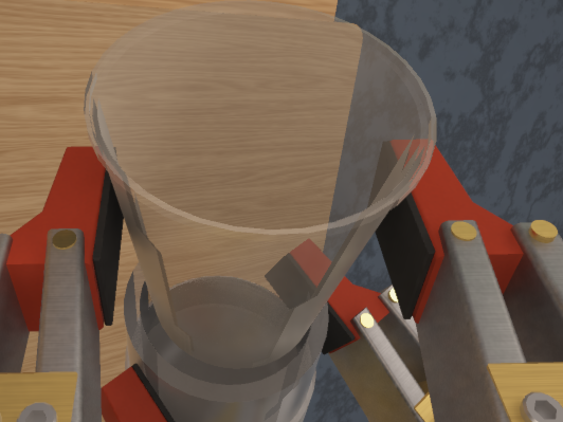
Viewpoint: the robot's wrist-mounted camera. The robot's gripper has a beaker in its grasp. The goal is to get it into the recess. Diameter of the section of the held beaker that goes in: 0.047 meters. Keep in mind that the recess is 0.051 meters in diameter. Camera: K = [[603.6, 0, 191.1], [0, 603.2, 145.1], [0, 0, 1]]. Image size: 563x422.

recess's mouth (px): [225, 301]
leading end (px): [233, 291]
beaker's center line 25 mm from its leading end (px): [239, 241]
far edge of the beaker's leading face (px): [239, 228]
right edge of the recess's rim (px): [312, 312]
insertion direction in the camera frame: [-0.02, 0.73, 0.68]
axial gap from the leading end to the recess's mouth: 0.0032 m
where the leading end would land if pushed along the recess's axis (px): [232, 297]

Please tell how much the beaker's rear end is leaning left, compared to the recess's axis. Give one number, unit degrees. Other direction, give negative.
0

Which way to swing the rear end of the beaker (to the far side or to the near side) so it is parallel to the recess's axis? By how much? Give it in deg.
2° to the far side

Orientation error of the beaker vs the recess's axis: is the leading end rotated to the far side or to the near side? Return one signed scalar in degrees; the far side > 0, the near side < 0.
2

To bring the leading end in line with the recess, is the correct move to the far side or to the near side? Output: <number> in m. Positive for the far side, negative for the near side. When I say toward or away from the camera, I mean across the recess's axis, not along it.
-0.0015

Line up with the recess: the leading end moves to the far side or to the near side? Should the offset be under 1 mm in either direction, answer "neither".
near side
